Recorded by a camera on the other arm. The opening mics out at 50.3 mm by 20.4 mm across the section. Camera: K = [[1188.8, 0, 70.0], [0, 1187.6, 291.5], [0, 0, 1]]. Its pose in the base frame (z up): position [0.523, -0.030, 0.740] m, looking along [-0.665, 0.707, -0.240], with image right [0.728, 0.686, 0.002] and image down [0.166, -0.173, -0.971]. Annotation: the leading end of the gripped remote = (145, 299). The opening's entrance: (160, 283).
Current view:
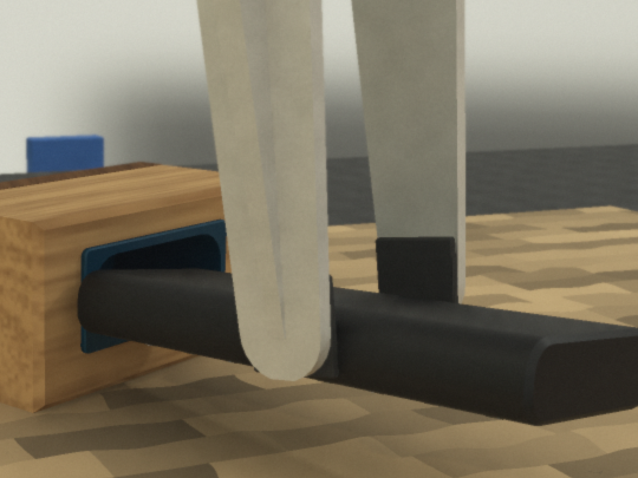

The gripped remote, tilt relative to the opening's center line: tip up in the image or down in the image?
down

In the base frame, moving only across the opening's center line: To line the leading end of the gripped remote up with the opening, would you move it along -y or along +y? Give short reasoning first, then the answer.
Move down in the image ≈ -4.5 mm, along [0.00, -0.30, -0.95]
Move farther from the camera ≈ 9.1 mm, along [0.00, 0.95, -0.30]
y: -4.5 × -0.3 + 9.1 × 0.95 = 10.0 mm
Answer: +y

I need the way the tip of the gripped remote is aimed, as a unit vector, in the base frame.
[-0.99, 0.12, -0.07]

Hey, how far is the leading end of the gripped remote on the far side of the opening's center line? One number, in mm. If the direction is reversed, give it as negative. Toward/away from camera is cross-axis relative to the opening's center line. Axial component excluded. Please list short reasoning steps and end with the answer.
Tip at (145, 299), opening at (160, 283)
Gap along the axis ≈ 3.5 mm
Pushed straight in, it lands at (134, 296)
Its miss has a component of 22.9 px closer to the camera
Scale that way ≈ 2.52 px/mm
Offset = 22.9 / 2.52 = 9.1 mm
Answer: -9.1

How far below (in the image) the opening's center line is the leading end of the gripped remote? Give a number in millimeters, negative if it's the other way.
4.5

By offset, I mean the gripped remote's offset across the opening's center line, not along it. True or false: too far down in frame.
True

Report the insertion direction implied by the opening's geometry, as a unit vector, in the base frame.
[-1.00, 0.00, 0.00]

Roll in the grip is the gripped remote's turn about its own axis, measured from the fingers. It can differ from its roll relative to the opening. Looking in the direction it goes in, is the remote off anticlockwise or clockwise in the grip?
clockwise

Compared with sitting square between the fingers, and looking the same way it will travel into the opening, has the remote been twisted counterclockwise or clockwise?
clockwise

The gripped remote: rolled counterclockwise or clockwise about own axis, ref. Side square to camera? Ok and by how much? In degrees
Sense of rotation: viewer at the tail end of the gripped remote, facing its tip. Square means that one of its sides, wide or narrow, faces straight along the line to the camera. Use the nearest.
8° counterclockwise

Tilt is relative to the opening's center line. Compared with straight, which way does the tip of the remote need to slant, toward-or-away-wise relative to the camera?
Toward the camera

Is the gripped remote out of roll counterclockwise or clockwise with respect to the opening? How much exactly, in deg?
8° clockwise

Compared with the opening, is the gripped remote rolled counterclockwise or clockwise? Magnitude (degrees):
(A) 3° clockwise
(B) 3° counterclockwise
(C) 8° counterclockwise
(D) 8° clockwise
D

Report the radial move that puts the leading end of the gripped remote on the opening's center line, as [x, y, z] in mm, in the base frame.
[0.0, 10.0, 1.6]

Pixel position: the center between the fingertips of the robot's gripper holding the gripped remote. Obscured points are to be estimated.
(362, 348)

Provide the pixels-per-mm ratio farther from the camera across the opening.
2.5

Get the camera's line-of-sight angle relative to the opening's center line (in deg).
52

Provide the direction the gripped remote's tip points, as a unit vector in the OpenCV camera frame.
[-0.64, -0.11, 0.76]

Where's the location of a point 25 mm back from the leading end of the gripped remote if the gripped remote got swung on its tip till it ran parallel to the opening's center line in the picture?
(230, 317)
